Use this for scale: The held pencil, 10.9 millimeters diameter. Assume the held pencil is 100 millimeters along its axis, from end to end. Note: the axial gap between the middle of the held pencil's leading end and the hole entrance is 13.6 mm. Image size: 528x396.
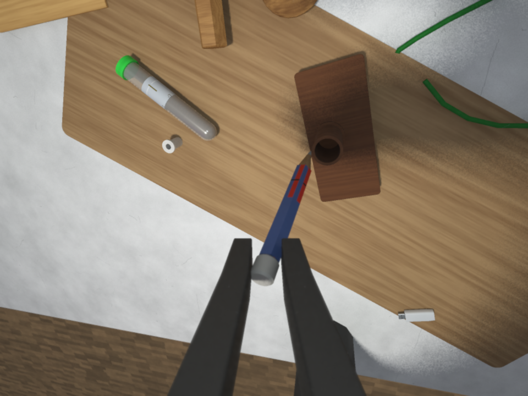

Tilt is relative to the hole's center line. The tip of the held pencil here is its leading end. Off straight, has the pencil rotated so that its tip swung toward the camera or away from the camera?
Toward the camera
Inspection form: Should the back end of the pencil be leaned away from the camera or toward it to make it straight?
The back end should be leaned 16° toward the camera.
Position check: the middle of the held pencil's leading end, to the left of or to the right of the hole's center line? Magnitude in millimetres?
11.0 mm left
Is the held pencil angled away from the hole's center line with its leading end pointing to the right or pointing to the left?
right
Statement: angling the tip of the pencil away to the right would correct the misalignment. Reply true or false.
false
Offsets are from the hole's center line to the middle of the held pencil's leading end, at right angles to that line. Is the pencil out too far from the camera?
No
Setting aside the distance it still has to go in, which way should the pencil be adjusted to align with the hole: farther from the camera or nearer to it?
Farther
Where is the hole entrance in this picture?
(327, 150)
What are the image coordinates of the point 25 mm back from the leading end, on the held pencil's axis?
(301, 173)
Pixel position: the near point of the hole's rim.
(330, 138)
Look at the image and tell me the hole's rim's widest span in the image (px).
26
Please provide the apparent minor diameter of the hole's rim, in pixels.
24
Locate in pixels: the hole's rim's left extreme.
(314, 148)
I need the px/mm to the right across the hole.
1.4
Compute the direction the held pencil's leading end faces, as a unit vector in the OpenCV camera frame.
[0.32, -0.65, 0.69]
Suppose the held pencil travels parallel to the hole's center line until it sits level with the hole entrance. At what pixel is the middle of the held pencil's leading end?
(312, 146)
